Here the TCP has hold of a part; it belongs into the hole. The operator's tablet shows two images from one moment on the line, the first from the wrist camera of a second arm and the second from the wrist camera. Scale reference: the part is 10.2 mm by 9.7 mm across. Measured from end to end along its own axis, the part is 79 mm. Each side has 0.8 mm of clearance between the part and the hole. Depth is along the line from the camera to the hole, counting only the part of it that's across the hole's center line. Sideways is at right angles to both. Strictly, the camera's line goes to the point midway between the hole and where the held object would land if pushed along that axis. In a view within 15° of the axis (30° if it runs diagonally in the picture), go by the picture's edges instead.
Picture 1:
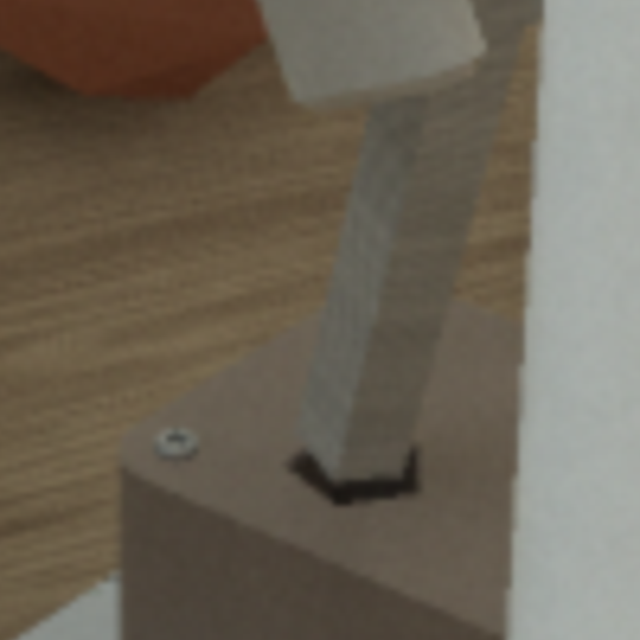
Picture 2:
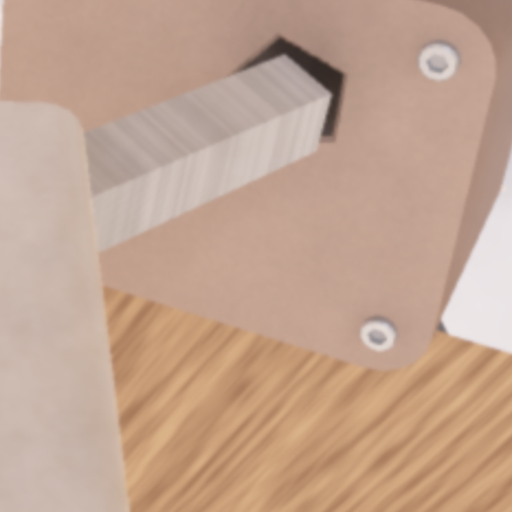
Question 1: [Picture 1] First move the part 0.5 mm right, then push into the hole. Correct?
No. Tilt the part's back end 7 degrees left and 17 degrees away from the camera, pivoting on its leading end. Then make that move, and push it straight in.
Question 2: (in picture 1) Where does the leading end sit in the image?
[355, 441]
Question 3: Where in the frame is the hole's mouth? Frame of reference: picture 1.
[360, 466]
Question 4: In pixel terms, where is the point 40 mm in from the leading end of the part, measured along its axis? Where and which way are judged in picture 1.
[437, 116]
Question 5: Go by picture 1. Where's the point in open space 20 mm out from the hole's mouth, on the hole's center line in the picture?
[370, 270]
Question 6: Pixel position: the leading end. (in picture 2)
[287, 107]
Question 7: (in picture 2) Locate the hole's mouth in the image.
[288, 94]
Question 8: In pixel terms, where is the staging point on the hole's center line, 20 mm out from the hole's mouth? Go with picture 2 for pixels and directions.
[222, 191]
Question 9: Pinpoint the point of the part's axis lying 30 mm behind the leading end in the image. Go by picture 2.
[110, 182]
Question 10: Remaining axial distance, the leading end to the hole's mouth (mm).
2.5 mm
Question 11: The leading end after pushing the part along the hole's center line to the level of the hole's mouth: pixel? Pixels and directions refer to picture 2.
[294, 96]
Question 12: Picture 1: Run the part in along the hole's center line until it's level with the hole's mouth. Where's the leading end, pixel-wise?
[354, 464]
